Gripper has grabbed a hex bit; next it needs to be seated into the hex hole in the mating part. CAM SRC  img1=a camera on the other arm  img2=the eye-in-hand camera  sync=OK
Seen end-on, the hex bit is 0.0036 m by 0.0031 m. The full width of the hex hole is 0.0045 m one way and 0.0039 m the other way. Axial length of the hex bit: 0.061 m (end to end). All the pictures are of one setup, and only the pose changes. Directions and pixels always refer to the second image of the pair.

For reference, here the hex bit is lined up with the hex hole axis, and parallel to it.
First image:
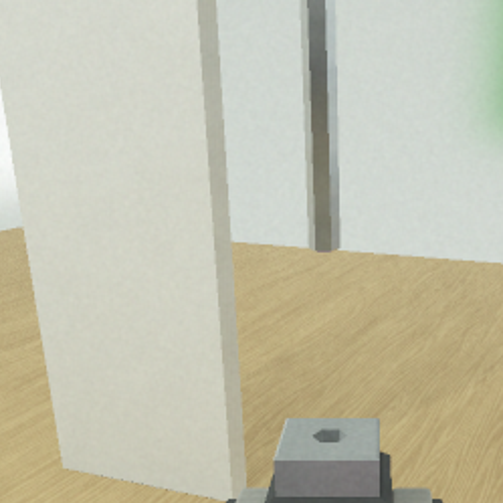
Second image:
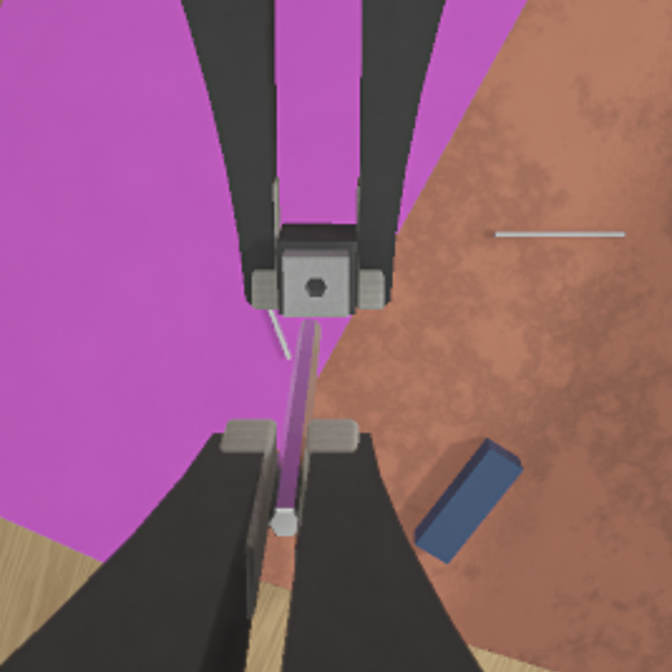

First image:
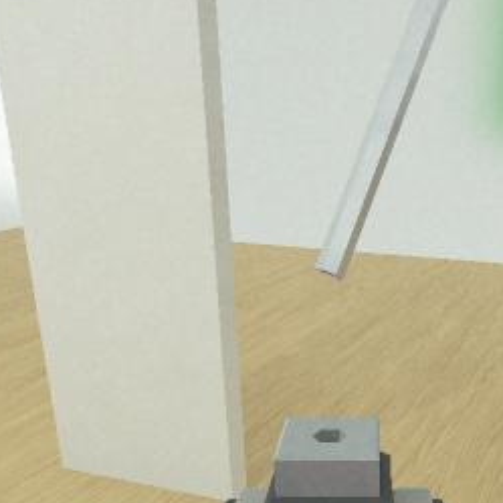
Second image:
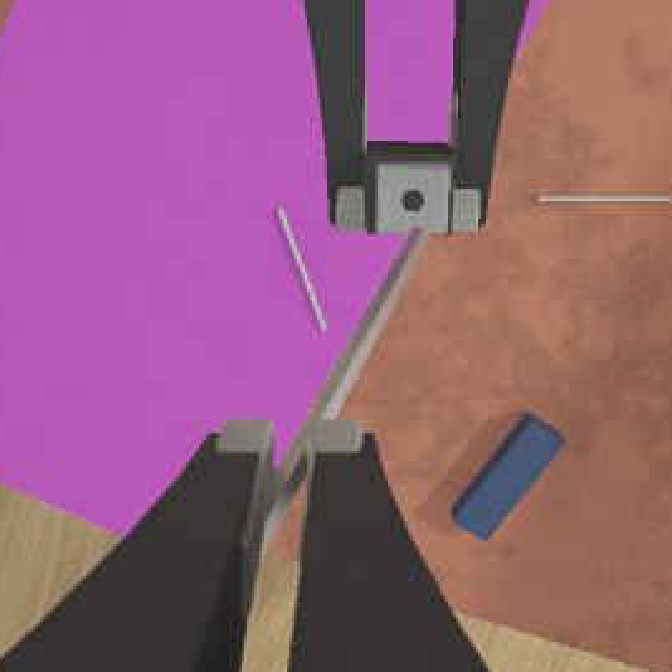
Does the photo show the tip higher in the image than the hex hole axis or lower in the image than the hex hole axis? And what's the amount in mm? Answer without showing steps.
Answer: Lower, 1 mm

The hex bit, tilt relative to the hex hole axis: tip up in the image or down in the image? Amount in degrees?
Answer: Up, 21°
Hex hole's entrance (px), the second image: (412, 201)
